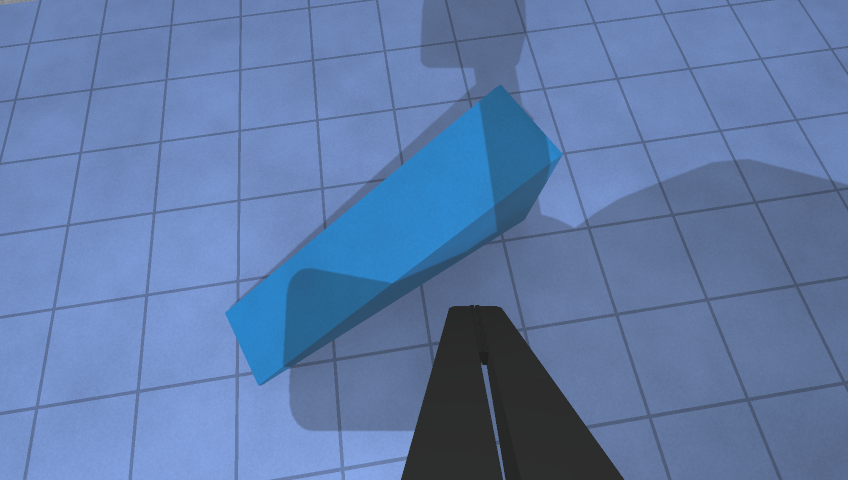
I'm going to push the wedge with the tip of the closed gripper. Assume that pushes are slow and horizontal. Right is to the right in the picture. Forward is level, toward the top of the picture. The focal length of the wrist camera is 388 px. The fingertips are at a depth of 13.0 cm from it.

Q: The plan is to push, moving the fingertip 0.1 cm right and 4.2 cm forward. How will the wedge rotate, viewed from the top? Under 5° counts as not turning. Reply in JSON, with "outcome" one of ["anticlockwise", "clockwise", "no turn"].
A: {"outcome": "anticlockwise"}

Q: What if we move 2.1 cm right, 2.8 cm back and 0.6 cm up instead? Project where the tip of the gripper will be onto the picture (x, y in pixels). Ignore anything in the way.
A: [550, 402]

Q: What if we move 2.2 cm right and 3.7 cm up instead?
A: [579, 286]

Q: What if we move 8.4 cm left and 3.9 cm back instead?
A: [203, 440]
